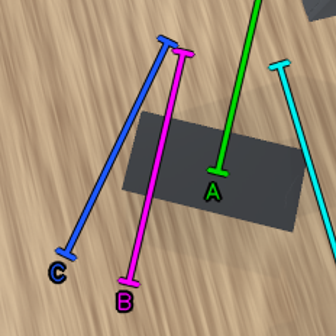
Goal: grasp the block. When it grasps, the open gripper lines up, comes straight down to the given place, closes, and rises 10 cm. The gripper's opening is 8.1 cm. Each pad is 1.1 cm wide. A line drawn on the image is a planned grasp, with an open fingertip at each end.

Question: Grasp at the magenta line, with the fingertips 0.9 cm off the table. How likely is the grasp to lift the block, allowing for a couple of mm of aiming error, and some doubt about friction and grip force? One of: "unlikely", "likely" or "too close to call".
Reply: likely
